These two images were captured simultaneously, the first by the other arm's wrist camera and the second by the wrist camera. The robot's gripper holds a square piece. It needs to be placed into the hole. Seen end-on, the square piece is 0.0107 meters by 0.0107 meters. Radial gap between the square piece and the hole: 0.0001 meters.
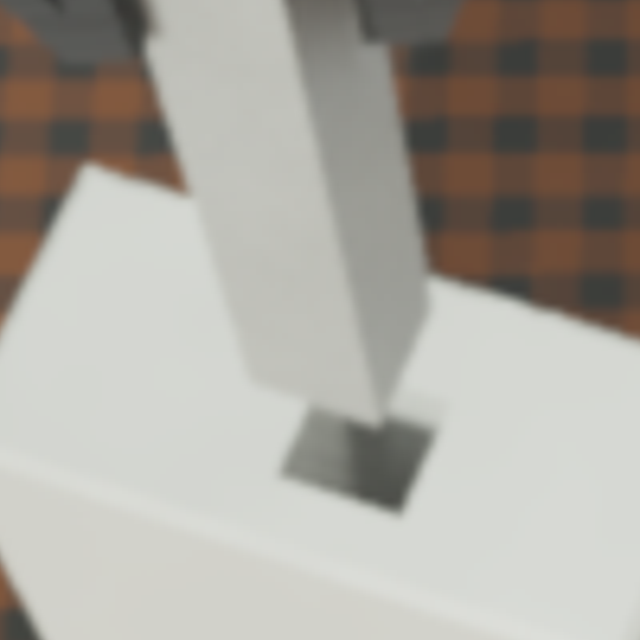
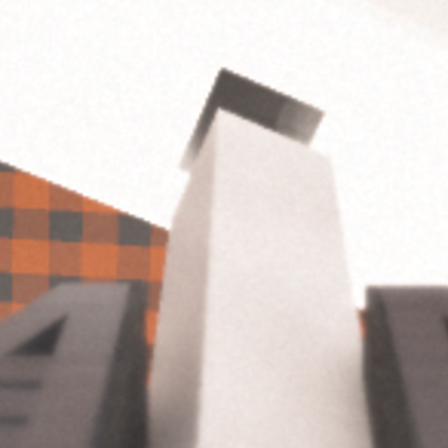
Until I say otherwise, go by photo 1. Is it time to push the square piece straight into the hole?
Yes. It's lined up and straight, so guide it straight in.
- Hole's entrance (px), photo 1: [364, 439]
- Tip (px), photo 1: [342, 348]
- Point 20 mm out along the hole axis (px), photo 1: [333, 315]
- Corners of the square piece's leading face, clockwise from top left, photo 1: [305, 269], [433, 311], [380, 429], [250, 386]
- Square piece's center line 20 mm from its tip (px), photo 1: [308, 209]
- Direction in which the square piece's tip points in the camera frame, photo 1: [0.03, 0.34, 0.94]
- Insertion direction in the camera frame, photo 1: [0.03, 0.34, 0.94]
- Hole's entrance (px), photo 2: [250, 140]
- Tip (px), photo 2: [250, 186]
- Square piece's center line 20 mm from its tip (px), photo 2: [251, 265]
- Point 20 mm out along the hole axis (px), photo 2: [250, 205]
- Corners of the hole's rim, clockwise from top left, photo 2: [220, 65], [326, 111], [280, 212], [176, 168]
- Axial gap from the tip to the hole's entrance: 14.8 mm
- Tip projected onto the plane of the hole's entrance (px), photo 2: [251, 139]
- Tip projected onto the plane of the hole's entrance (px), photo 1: [364, 438]
